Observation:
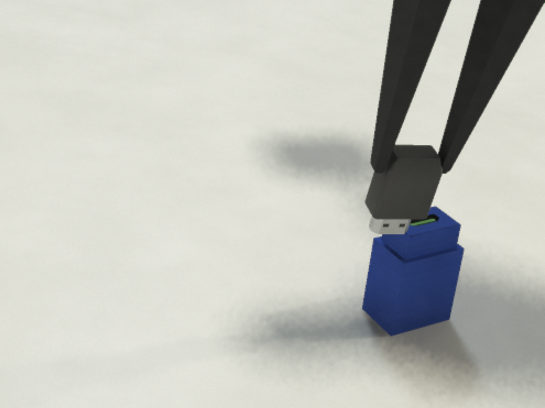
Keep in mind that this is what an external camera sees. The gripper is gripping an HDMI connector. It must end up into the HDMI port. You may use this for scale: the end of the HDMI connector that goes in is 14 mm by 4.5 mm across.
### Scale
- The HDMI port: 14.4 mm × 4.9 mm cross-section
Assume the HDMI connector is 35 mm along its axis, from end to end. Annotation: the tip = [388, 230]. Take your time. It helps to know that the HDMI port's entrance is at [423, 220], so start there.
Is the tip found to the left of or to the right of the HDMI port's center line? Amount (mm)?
left, 11 mm

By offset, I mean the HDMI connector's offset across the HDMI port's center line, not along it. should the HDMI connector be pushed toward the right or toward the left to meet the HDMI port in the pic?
toward the right

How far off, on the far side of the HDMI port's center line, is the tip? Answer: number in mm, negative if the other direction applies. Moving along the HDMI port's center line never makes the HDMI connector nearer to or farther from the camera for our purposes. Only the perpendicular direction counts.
-17

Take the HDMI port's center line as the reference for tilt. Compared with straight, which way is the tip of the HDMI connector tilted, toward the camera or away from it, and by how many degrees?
Away from the camera, 5.3°

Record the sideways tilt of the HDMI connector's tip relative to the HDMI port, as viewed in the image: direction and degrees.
Left, 6.9°

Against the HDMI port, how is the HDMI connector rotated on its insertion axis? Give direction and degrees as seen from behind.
Clockwise 14.9°

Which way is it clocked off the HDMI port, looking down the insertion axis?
Clockwise

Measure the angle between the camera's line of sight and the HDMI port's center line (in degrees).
60.4°

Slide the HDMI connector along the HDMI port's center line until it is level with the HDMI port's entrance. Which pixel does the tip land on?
[387, 237]

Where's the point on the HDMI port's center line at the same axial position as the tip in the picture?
[424, 213]
